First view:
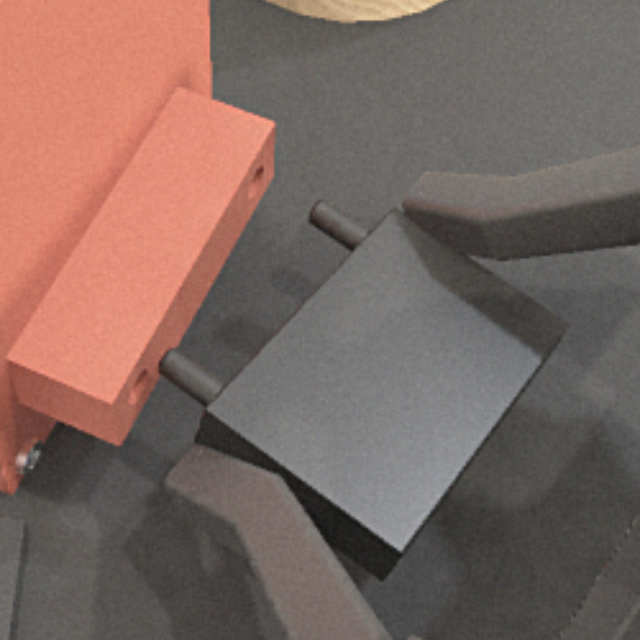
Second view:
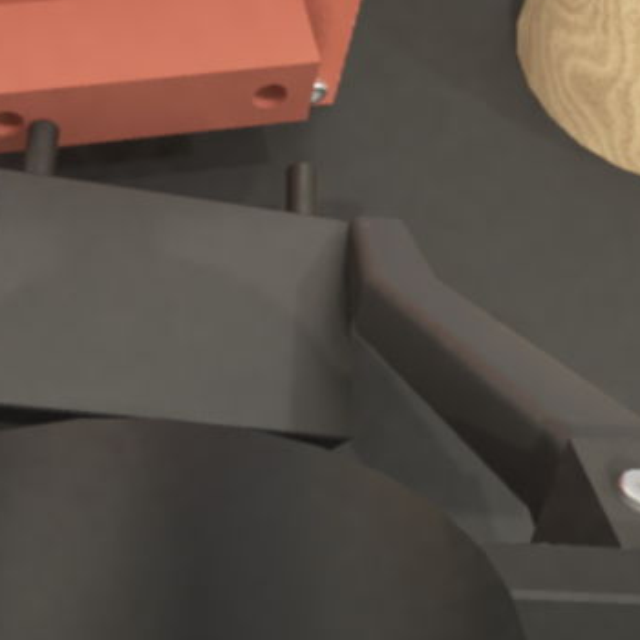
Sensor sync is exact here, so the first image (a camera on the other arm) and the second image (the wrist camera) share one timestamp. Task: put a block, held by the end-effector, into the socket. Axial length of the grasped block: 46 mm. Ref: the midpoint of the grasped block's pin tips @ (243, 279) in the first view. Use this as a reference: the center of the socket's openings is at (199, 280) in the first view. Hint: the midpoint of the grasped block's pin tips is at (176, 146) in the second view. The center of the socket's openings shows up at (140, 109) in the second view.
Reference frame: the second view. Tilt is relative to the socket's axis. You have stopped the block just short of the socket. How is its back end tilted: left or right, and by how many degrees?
Left, 12°
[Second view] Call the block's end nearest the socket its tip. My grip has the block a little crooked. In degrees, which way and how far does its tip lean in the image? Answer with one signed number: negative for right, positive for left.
-12°
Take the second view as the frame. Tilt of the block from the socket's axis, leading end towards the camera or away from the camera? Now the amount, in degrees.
5° towards
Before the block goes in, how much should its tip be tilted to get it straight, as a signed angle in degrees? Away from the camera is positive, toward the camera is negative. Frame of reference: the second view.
+5°
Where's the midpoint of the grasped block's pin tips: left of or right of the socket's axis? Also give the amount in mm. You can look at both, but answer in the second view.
5 mm right
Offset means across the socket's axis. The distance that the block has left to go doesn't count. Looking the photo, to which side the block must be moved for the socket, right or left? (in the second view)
Left
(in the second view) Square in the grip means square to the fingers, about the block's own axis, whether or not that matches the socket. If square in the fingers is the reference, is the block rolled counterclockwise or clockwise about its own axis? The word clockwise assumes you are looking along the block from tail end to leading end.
Clockwise
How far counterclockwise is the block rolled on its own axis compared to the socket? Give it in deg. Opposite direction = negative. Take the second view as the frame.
-11
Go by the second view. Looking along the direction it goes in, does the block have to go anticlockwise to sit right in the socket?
Yes
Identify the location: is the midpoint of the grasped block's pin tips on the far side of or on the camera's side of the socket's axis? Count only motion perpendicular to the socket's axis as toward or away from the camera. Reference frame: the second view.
Far side
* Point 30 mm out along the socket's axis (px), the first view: (378, 351)
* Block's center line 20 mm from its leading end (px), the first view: (345, 351)
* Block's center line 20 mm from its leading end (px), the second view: (170, 262)
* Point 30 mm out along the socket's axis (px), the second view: (169, 276)
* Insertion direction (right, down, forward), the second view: [-0.17, -0.88, 0.45]
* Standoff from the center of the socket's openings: 5 mm
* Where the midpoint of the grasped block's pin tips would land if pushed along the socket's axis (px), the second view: (171, 120)
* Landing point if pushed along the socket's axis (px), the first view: (214, 267)
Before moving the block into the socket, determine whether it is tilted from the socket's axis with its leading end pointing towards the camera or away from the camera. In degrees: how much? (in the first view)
1° away
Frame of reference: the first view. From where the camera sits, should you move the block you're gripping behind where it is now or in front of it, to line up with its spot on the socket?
In front
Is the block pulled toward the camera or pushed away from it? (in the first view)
pushed
